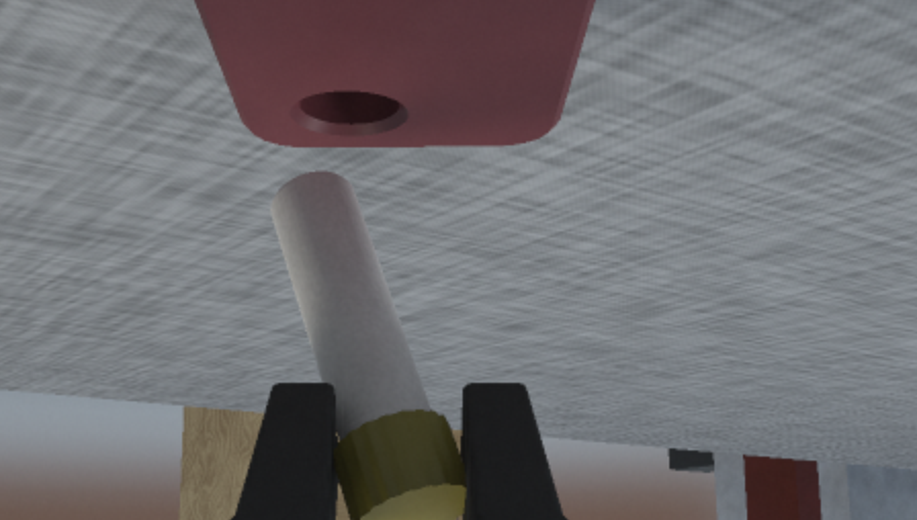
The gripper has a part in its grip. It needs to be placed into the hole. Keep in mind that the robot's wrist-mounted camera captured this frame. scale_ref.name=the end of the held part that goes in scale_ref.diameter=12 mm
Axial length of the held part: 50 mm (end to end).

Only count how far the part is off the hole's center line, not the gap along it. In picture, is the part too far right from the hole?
No
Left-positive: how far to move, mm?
-5.2 mm
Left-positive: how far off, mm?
5.2 mm
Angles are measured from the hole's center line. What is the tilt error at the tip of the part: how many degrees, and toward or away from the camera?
20.4° away from the camera
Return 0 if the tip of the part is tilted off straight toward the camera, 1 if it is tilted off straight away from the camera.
1
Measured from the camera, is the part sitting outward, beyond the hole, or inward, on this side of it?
Outward
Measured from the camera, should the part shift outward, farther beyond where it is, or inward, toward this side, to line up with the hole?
Inward
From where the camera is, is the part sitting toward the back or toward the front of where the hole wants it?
back
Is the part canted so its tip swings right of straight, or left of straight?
Left
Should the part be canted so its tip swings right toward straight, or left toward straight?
Right
